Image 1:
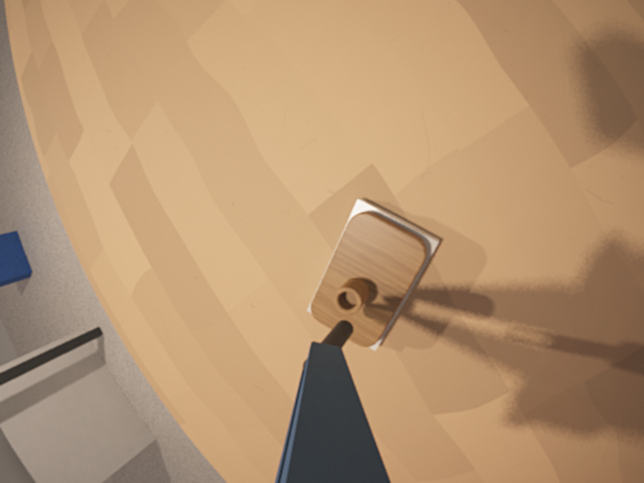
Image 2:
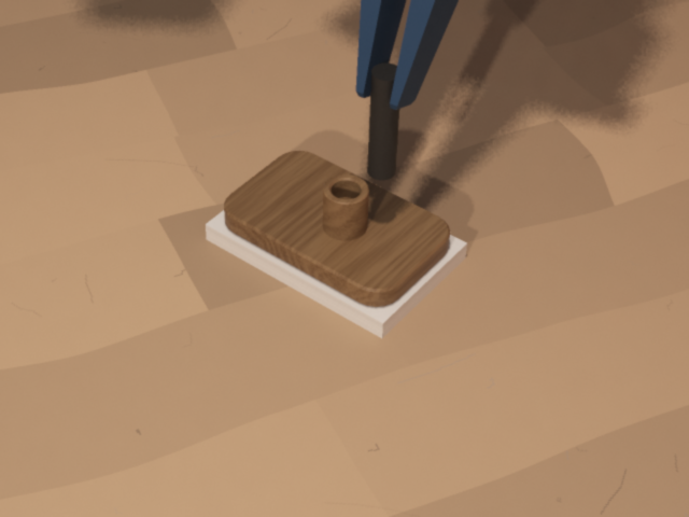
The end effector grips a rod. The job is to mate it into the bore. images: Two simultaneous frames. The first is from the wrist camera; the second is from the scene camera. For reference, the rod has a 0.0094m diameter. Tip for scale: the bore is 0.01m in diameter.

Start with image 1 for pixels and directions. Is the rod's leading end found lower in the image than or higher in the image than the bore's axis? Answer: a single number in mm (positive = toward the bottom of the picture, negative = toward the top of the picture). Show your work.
Leading end at [344, 328], bore at [347, 301]
Gap along the axis ≈ 8.3 mm
Pushed straight in, it lands at [349, 321]
Its miss has a component of 19.9 px toward the bottom of the picture
Scale that way ≈ 1.77 px/mm
Offset = 19.9 / 1.77 = 11.2 mm
Answer: 11.2
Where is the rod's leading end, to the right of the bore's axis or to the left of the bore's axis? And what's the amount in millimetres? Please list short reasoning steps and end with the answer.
Leading end at [344, 328], bore at [347, 301]
Gap along the axis ≈ 8.3 mm
Pushed straight in, it lands at [349, 321]
Its miss has a component of 3.5 px right
Scale that way ≈ 1.87 px/mm
Offset = 3.5 / 1.87 = 1.9 mm
Answer: right, 1.9 mm
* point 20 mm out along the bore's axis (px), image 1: [333, 316]
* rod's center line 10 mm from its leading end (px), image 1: [338, 337]
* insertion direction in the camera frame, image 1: [0.37, -0.20, 0.91]
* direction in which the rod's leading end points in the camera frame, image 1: [0.38, -0.21, 0.90]
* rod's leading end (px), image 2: [381, 171]
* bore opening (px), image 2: [346, 188]
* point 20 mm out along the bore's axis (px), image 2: [347, 140]
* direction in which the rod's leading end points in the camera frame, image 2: [-0.02, 0.72, 0.69]
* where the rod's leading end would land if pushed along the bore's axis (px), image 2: [380, 190]
